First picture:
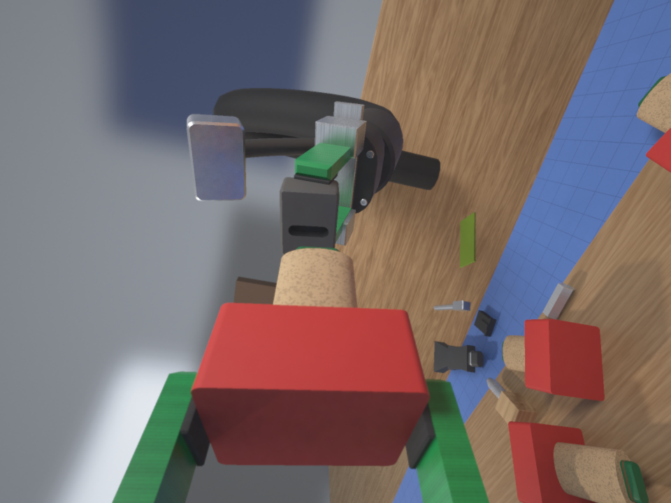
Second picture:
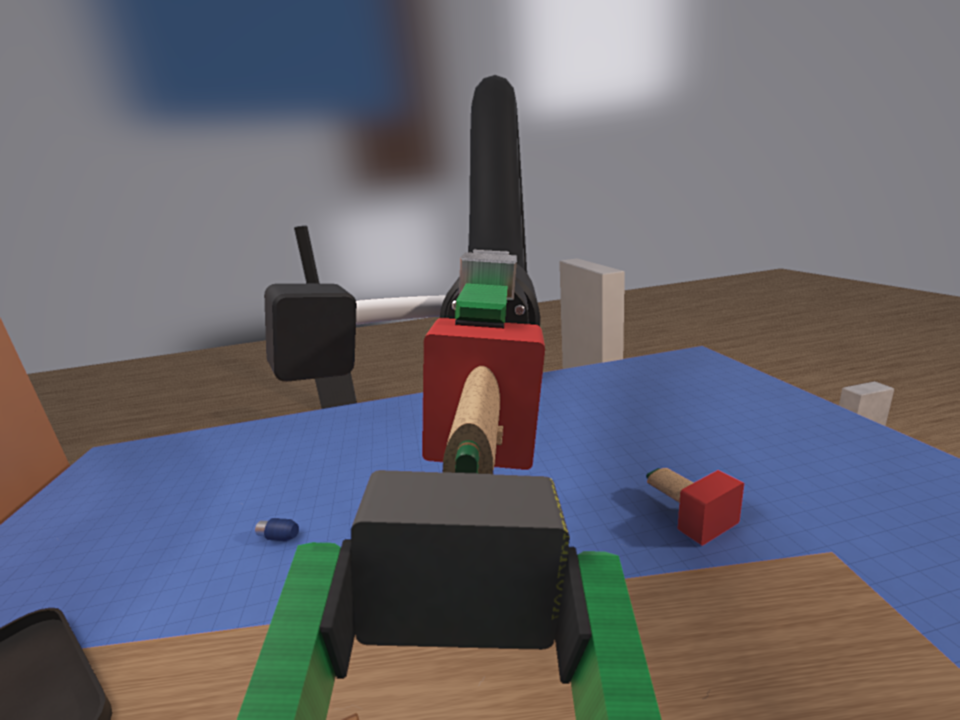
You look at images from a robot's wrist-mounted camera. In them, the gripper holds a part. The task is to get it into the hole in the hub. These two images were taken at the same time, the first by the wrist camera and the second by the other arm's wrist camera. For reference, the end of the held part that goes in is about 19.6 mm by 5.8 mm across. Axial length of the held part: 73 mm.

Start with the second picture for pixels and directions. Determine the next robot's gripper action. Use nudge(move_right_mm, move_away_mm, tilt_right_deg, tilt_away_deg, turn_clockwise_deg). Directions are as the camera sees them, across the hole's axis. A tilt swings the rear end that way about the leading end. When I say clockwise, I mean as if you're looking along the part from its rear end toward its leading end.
nudge(2.2, -5.0, -5, -1, 0)
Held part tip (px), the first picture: [317, 252]
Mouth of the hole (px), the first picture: [308, 231]
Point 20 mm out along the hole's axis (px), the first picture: [306, 253]
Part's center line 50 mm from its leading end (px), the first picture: [313, 353]
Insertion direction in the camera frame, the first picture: [-0.02, -0.54, 0.84]
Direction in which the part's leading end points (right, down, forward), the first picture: [-0.02, -0.62, 0.79]
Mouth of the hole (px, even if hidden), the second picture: [474, 527]
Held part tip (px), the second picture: [465, 486]
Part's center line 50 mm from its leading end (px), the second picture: [480, 404]
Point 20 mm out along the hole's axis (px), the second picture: [474, 473]
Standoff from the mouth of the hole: 21.6 mm
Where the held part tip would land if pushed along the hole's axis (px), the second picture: [463, 547]
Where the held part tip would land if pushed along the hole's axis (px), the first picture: [319, 228]
